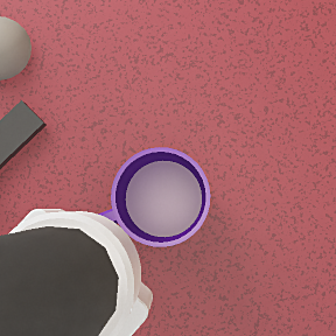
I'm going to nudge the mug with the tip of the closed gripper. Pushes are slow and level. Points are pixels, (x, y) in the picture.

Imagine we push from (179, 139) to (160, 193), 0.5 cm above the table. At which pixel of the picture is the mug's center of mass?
(156, 200)

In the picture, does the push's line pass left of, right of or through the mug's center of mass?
Through it

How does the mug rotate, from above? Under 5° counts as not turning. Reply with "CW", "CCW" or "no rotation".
no rotation
